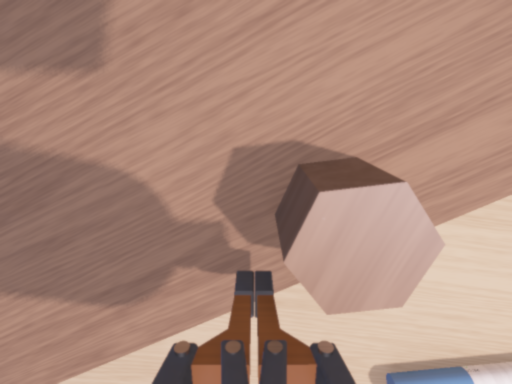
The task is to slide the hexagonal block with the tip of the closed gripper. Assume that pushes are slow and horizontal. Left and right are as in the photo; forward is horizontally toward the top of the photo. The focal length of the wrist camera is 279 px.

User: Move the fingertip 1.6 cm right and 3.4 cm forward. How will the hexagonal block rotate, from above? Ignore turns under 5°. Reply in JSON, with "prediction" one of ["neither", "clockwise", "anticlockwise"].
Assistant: {"prediction": "clockwise"}

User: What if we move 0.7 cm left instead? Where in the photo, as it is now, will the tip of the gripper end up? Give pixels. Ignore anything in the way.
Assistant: (238, 282)

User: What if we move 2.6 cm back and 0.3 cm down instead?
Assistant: (254, 324)
